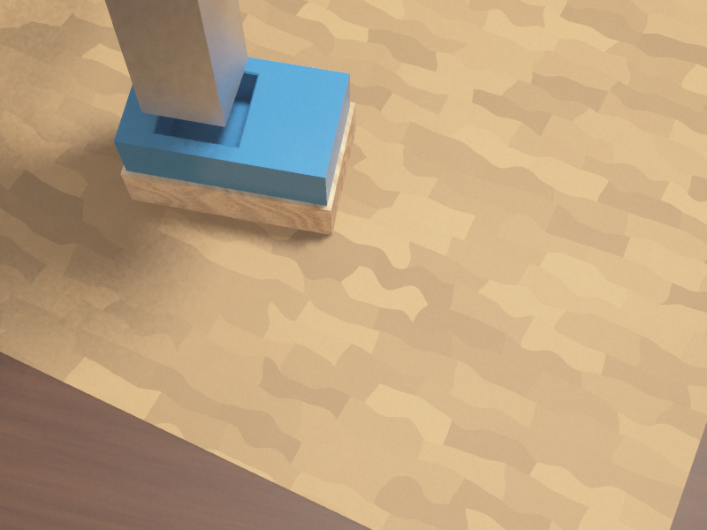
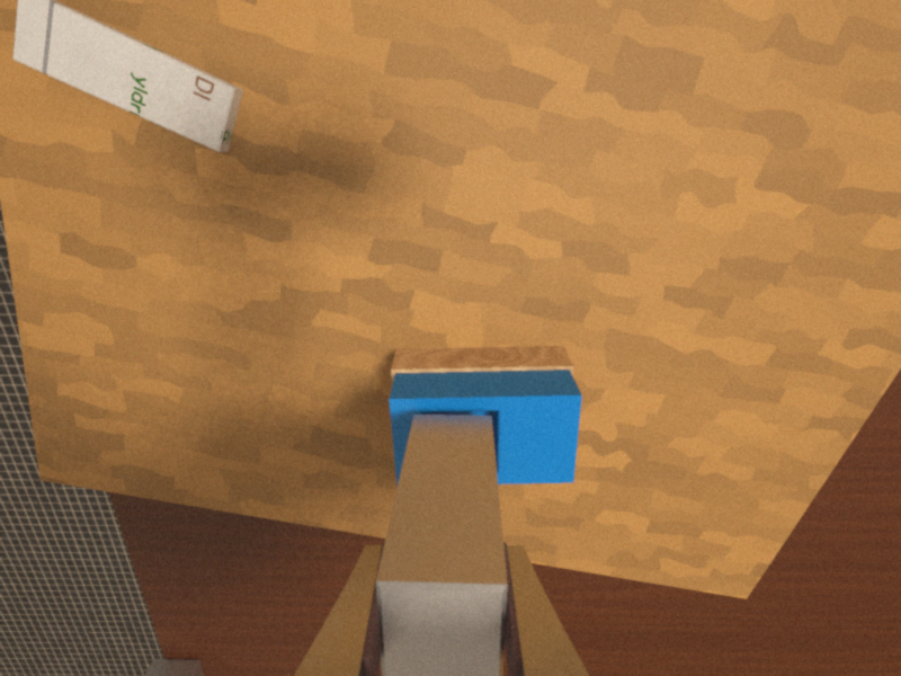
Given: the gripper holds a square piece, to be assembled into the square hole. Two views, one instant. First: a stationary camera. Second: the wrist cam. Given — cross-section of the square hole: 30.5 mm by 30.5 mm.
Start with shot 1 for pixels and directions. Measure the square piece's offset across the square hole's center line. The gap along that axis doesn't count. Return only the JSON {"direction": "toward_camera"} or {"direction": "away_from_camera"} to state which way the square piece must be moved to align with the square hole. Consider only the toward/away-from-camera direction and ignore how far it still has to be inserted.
{"direction": "toward_camera"}
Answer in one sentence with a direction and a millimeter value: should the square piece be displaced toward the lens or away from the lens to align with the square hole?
It should be displaced 3.7 mm toward the lens.
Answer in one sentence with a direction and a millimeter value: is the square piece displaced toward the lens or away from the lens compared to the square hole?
It is displaced 3.7 mm away from the lens.
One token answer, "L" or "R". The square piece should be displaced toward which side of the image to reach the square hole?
R
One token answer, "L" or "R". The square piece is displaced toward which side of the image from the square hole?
L
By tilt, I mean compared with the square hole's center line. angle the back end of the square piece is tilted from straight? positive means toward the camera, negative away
-5°
